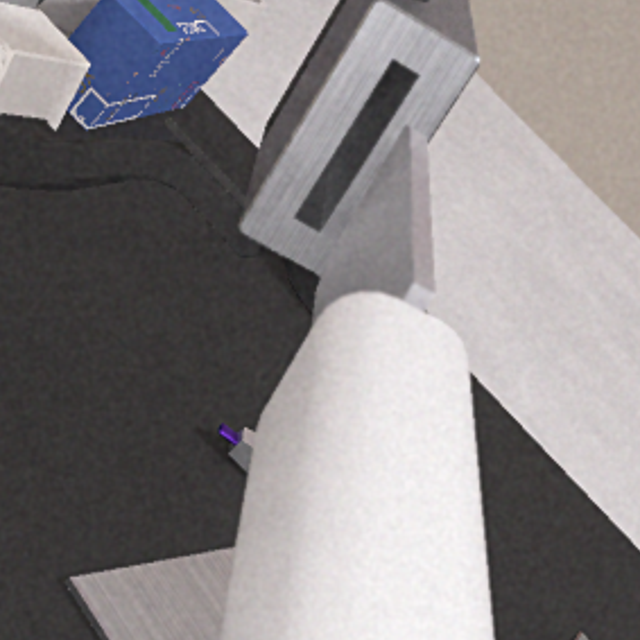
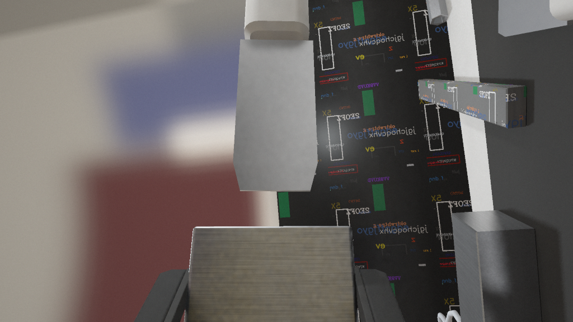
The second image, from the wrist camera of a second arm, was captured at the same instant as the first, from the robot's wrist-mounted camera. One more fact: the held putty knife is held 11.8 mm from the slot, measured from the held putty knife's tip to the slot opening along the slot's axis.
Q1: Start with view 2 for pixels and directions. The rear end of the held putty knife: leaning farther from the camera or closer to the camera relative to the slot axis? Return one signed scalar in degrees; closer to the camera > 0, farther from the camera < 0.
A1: 0
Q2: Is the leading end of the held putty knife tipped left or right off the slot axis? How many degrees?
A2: 0 degrees
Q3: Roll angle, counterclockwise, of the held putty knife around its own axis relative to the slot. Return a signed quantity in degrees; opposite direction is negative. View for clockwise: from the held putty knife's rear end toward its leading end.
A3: +3
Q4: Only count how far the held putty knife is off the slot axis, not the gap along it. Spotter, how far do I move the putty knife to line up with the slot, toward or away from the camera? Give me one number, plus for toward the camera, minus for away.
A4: +3 mm
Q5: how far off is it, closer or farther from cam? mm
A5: farther, 3 mm
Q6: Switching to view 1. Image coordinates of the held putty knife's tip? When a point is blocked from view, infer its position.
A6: [371, 191]
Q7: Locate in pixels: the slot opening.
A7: [355, 148]
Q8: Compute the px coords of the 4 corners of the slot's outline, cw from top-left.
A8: [392, 58], [420, 75], [320, 232], [293, 217]
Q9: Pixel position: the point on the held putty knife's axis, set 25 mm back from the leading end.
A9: [367, 274]
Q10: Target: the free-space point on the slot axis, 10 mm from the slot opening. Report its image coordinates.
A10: [352, 174]
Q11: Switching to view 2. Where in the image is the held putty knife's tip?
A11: [275, 190]
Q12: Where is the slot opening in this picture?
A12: [273, 231]
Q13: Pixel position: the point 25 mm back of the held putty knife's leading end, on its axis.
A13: [276, 111]
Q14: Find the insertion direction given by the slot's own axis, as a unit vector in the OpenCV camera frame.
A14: [0.00, 0.93, -0.37]
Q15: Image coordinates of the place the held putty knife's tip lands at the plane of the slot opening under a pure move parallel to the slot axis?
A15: [274, 233]
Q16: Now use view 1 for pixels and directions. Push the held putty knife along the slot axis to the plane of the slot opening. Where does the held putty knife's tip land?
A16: [373, 159]
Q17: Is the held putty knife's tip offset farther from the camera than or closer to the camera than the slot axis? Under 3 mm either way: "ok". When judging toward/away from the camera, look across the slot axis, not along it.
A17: ok
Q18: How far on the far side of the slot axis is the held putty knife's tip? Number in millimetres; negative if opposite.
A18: +1
